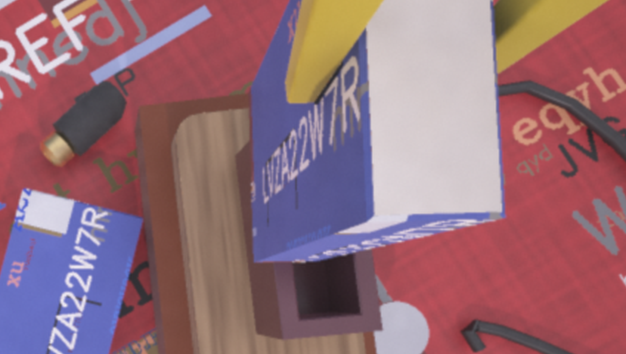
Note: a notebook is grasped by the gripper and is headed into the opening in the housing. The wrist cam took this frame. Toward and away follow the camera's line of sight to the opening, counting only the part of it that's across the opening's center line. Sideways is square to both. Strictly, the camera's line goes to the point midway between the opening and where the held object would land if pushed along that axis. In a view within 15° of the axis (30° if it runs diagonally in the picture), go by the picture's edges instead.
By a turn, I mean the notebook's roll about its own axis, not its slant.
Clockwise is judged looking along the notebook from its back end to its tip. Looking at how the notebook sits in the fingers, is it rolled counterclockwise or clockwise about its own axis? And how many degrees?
0°
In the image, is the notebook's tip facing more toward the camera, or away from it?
Away
